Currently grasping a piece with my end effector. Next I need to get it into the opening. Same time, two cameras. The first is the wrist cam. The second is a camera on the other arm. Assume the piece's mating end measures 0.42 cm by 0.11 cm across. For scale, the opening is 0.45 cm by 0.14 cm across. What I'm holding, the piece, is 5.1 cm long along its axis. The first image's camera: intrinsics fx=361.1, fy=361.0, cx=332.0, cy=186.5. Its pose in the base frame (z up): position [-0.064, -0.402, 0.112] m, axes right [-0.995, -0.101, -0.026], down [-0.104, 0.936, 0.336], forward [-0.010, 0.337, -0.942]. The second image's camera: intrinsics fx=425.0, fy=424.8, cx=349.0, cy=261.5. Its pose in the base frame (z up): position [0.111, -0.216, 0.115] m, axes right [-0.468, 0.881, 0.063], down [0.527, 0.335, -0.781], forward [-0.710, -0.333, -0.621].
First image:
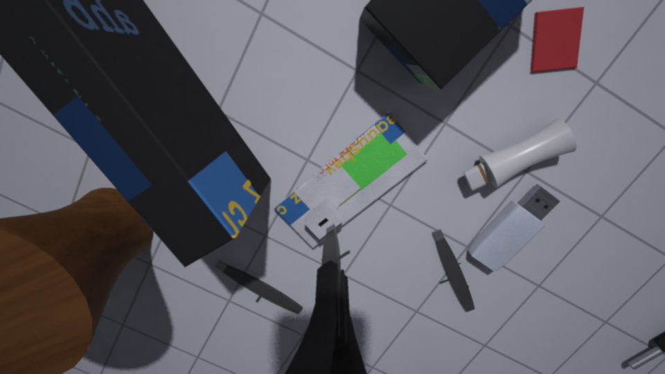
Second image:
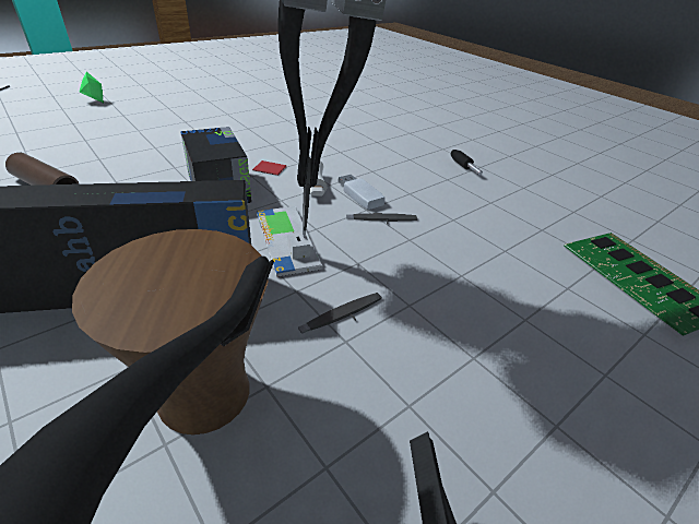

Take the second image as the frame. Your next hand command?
Swing the piece's rear end 3° to the left, pivoting on its tip. Twist it 5° anticlockwise, as seen from its rear end. Move the piece 3.2 mm to the left and 2.2 mm toward the viewer. Then slide it straight in.
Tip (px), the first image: x=330, y=226
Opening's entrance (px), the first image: x=323, y=222
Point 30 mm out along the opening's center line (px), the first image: x=319, y=257
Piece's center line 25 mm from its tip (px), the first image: x=331, y=258
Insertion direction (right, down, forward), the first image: [0.03, -0.34, 0.94]
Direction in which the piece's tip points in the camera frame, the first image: [-0.01, -0.38, 0.93]
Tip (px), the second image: x=303, y=235
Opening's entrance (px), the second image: x=298, y=239
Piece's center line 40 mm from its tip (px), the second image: x=307, y=175
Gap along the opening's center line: 0.8 mm
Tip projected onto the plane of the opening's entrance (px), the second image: x=303, y=236
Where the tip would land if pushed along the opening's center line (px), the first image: x=330, y=226
